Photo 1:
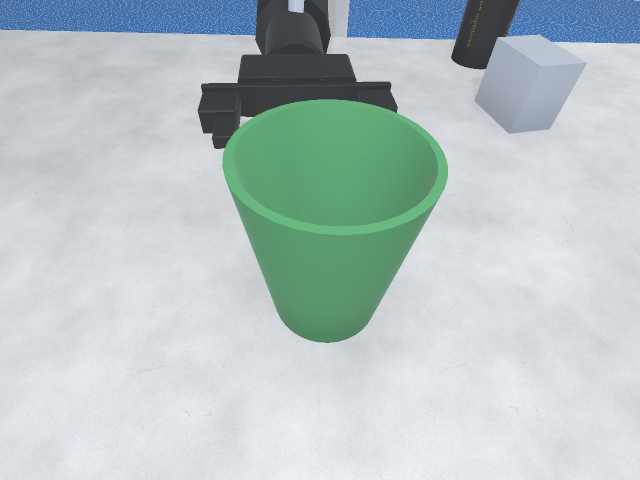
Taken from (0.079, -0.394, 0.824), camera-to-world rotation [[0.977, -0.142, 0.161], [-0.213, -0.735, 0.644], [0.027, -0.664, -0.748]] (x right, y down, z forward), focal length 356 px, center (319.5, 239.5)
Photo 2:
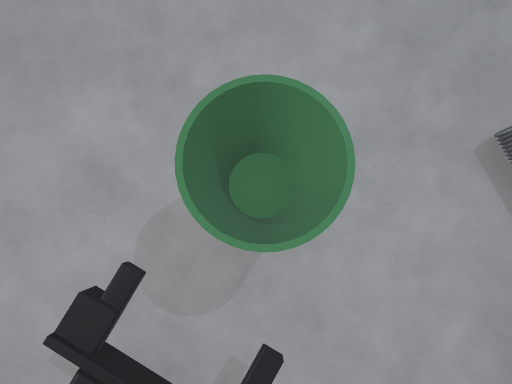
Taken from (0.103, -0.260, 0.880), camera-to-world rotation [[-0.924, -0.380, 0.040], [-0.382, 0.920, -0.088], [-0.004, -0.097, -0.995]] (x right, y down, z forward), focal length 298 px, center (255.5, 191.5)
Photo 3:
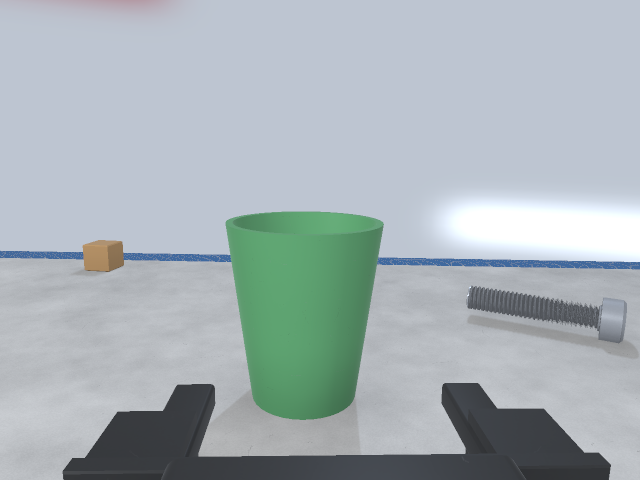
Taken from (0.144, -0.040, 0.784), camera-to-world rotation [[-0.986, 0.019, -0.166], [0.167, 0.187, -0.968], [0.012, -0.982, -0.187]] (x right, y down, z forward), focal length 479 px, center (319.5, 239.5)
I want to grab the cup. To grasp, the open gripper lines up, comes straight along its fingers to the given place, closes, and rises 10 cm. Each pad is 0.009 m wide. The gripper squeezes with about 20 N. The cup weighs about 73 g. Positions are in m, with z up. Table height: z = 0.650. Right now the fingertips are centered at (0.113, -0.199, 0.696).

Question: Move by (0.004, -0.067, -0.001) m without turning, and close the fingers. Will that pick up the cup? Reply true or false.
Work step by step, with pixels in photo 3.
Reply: Open fingertips: (213, 329) and (379, 329)
Their height above the table: 0.045 m
Way in: clear.
The fingers overlap it by 0.014 m from their tips.
They meet a corner or a slope.
That's too steep for friction to hold.
Answer: false

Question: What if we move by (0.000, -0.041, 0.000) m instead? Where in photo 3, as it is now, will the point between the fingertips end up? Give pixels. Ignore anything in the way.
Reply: (312, 349)

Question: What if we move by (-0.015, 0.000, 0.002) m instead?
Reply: (368, 387)

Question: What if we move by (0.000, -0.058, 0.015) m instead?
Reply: (307, 305)

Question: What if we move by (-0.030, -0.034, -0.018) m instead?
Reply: (380, 387)

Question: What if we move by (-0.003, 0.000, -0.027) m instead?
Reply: (335, 459)

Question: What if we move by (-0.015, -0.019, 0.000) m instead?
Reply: (356, 369)

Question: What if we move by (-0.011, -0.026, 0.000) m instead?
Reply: (343, 361)
